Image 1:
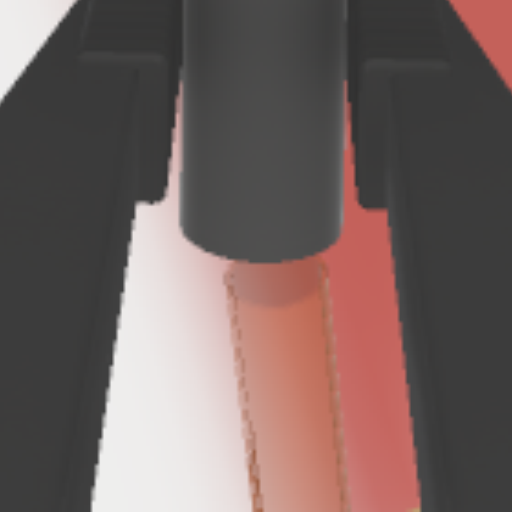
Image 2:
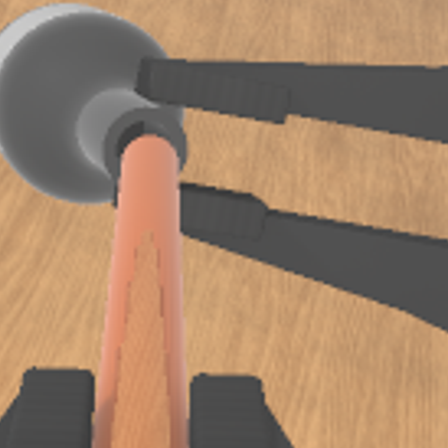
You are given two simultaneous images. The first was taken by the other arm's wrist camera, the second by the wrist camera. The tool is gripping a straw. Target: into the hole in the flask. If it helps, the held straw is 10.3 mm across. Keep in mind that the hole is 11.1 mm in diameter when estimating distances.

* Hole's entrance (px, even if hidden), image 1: (261, 223)
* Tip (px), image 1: (276, 275)
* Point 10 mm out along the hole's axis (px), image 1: (259, 315)
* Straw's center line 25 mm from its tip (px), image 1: (297, 470)
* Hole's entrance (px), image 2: (145, 150)
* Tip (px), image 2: (149, 163)
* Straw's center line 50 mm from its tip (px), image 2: (147, 231)
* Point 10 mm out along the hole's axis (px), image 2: (155, 157)
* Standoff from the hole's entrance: 5 mm
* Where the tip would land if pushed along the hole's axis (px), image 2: (144, 158)
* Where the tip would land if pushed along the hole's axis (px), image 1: (277, 224)
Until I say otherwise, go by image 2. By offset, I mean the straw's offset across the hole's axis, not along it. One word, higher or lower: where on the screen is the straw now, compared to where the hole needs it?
lower
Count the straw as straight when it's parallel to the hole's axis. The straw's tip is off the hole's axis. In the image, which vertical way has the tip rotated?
Up
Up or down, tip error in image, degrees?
Up 4°
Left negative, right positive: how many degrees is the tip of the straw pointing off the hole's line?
11°
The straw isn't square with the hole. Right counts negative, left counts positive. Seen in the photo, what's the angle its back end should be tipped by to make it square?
-11°
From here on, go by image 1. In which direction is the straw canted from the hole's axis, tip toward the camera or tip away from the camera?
Toward
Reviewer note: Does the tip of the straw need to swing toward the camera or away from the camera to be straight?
The tip needs to swing 11° away from the camera.
